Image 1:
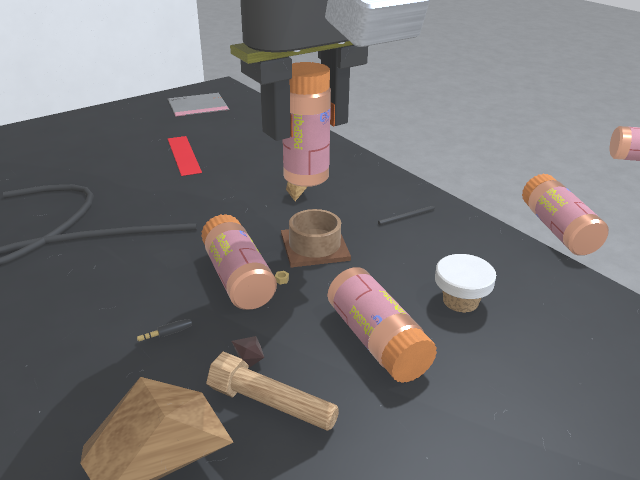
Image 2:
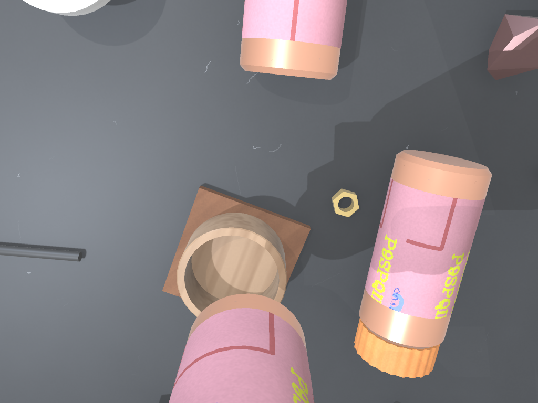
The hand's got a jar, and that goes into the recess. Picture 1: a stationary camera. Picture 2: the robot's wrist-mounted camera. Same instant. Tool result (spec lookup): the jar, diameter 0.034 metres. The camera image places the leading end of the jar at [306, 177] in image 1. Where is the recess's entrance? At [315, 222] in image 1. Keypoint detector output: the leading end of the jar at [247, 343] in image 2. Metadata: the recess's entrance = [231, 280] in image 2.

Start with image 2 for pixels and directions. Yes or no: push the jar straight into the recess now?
No. Move the jar 7.5 mm to the left. Then slide it straight in.
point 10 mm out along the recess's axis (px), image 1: [315, 211]
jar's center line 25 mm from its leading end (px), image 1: [306, 146]
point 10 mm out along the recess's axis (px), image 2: [229, 292]
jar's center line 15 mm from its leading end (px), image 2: [244, 374]
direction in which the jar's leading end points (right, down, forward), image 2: [0.00, -0.26, 0.97]
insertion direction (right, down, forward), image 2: [0.00, -0.26, 0.97]
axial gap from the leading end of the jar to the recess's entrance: 41.8 mm
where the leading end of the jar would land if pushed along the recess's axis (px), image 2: [251, 282]
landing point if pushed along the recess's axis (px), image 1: [306, 224]

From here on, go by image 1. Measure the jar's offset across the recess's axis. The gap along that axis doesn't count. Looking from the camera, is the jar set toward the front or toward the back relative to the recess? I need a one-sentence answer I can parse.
It is set toward the front.

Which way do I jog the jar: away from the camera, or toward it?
away
